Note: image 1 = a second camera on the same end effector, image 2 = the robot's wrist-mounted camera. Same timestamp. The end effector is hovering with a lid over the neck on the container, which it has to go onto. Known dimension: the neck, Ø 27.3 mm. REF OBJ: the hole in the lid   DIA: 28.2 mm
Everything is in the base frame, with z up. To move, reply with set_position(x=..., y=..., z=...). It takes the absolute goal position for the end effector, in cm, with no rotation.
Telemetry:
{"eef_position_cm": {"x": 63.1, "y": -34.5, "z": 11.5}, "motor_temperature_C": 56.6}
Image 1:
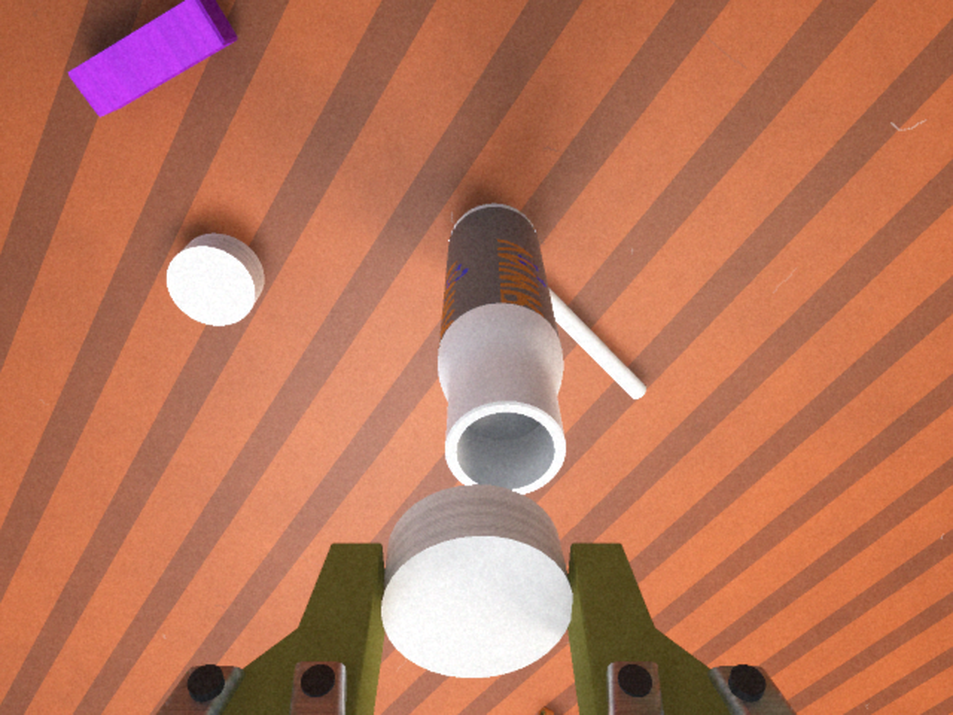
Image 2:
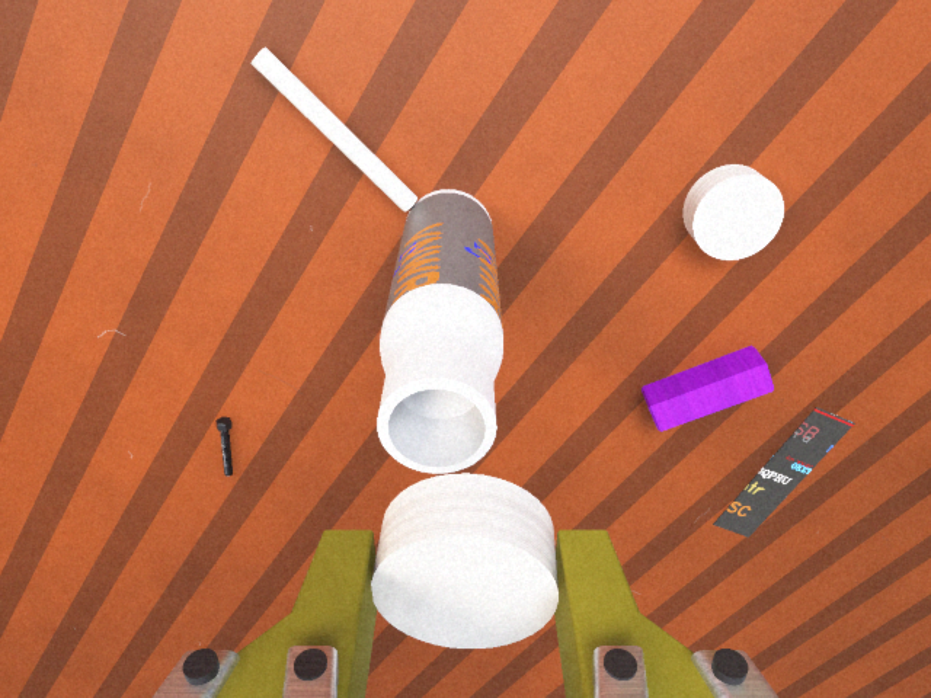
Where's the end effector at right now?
{"x": 63.1, "y": -34.5, "z": 11.5}
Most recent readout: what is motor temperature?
56.6 C
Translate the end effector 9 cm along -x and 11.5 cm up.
set_position(x=54.1, y=-34.5, z=23.0)
